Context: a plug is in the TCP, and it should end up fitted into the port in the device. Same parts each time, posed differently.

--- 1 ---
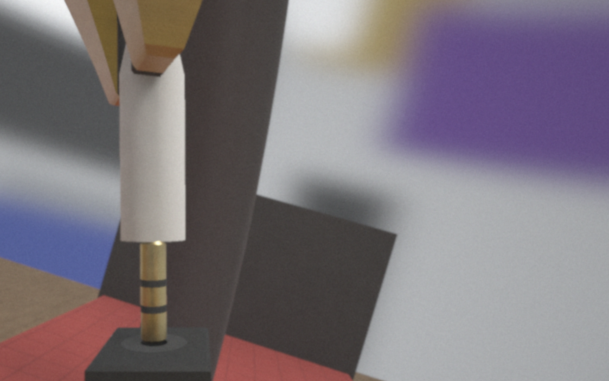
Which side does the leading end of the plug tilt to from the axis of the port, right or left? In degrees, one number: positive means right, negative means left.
0

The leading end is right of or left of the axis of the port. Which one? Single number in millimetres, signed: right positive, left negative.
0.0

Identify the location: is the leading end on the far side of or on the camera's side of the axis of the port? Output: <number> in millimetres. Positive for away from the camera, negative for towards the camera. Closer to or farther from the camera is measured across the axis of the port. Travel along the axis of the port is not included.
0.0
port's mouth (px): (154, 342)
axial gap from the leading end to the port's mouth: 0.2 mm

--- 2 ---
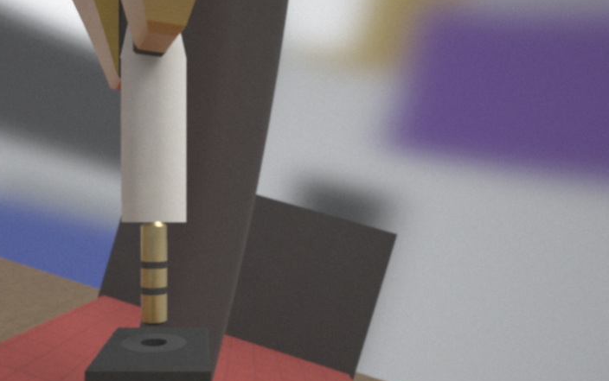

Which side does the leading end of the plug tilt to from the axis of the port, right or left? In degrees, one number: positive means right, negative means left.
0

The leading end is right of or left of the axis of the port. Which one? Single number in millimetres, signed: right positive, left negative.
0.0

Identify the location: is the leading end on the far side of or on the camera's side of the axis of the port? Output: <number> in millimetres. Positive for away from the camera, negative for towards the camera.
0.0
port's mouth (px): (154, 342)
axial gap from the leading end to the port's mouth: 2.6 mm

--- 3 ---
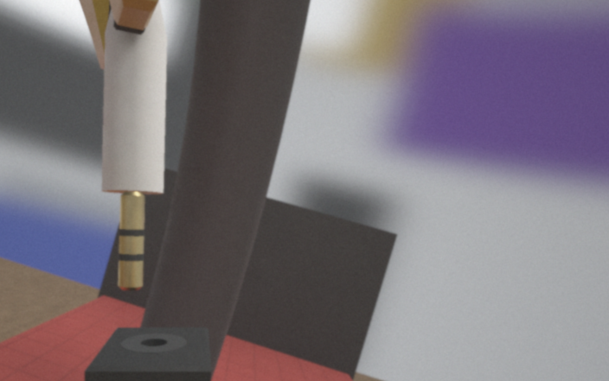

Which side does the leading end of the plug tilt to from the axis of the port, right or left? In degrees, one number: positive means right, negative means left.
-1

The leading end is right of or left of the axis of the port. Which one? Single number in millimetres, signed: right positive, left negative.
-3.3

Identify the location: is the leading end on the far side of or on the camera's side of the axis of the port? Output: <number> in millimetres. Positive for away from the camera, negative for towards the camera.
3.6
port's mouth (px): (154, 342)
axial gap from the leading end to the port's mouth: 6.9 mm

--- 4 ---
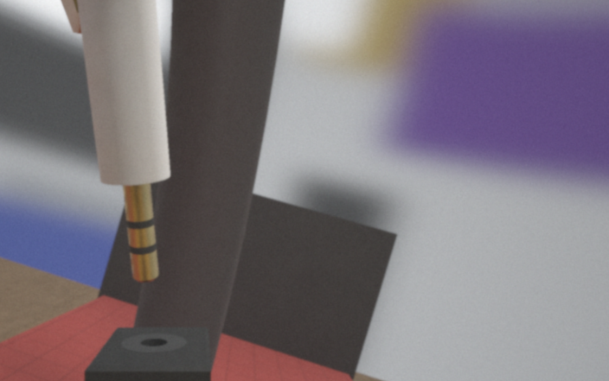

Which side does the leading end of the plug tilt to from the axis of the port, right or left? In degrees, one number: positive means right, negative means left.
5

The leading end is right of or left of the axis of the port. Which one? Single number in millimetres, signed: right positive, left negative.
-1.1

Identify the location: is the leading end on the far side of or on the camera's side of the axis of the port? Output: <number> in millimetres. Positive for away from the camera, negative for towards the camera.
-0.2
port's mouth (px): (154, 342)
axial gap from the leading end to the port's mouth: 8.9 mm

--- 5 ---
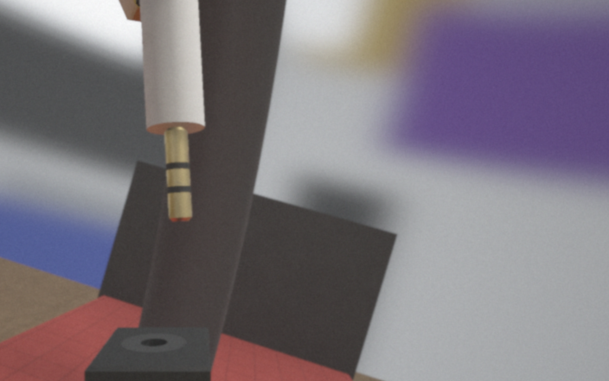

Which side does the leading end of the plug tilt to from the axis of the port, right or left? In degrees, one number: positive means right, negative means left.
3

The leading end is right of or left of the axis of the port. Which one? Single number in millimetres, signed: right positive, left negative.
3.8

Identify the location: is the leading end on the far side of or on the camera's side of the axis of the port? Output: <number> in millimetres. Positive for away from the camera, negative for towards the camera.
6.0
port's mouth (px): (154, 342)
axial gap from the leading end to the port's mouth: 16.7 mm
